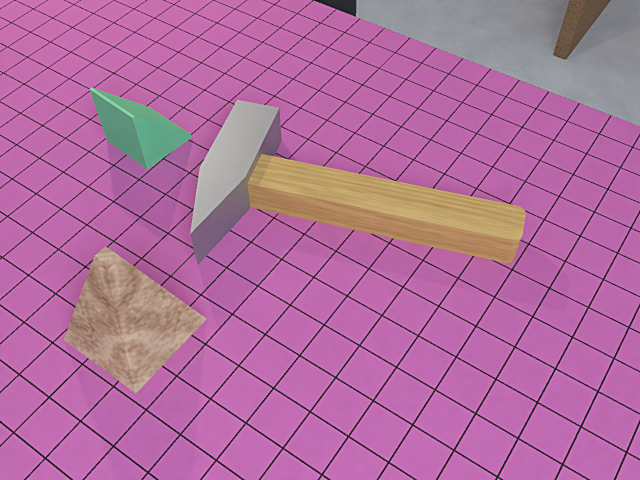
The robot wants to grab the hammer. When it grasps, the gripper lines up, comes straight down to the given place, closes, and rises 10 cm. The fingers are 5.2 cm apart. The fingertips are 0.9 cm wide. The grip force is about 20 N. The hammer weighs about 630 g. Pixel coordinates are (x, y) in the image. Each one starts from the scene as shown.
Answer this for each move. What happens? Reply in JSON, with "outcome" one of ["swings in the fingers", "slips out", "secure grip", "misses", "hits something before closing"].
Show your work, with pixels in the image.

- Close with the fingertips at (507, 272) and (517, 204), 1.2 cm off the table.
Way in: clear.
The fingers overlap it by 1.0 cm from their tips.
Width at the pads: 2.5 cm
Once gripped, the pads press on it head-on.
Weight: about 630 g
Center of mass: (248, 171), 16.5 cm horizontally from the middle of where it's gripped
That's more twist than the pads can resist.
Answer: {"outcome": "swings in the fingers"}

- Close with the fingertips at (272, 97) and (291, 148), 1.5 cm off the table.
Way in: clear.
The fingers overlap it by 1.4 cm from their tips.
They meet a corner or a slope.
That's too steep for friction to hold.
Answer: {"outcome": "slips out"}
